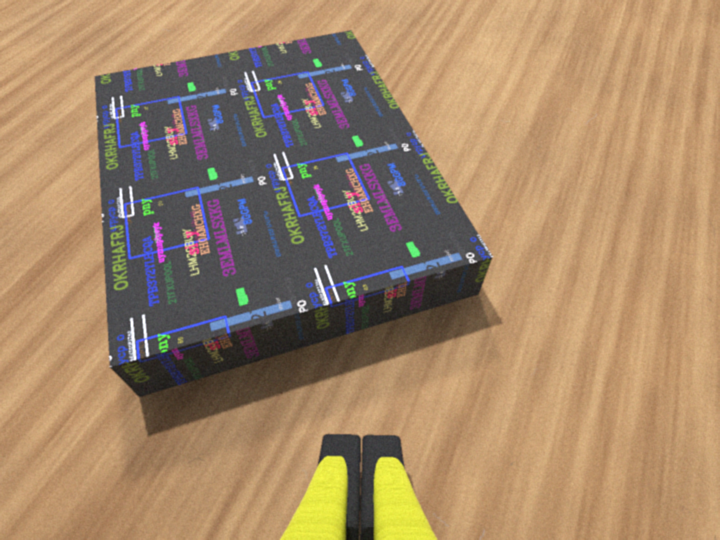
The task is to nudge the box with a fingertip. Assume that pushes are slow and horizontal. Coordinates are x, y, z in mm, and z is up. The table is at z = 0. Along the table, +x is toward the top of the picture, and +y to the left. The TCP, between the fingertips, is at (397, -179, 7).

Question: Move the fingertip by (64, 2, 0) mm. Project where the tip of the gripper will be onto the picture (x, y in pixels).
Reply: (353, 254)

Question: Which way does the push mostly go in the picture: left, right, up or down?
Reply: up

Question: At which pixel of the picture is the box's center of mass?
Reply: (267, 174)

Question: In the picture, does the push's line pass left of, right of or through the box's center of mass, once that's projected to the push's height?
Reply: Right of it

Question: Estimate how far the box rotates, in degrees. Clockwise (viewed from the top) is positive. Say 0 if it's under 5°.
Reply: -8
